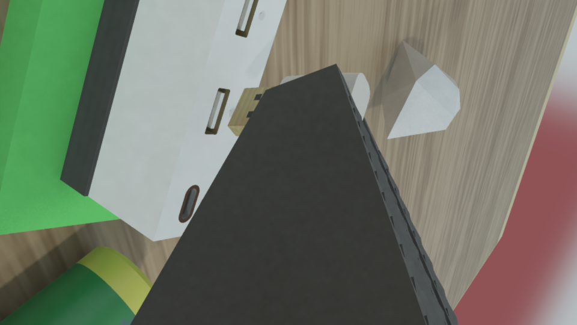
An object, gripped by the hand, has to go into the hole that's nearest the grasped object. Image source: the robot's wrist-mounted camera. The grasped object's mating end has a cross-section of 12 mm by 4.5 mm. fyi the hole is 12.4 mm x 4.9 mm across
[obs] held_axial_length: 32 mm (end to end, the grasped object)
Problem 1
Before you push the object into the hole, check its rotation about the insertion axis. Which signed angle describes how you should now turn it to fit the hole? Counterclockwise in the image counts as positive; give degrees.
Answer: +35°
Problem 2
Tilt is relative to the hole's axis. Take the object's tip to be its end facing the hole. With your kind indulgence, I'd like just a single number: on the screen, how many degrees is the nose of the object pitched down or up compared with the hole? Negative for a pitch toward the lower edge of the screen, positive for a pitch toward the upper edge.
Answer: -21°
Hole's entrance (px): (217, 111)
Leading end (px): (239, 112)
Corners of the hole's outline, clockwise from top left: (218, 87), (230, 89), (216, 134), (204, 134)
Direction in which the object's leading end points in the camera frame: [-0.85, -0.03, 0.53]
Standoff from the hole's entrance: 7 mm
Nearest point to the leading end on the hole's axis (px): (236, 121)
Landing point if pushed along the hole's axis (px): (220, 103)
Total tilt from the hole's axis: 21°
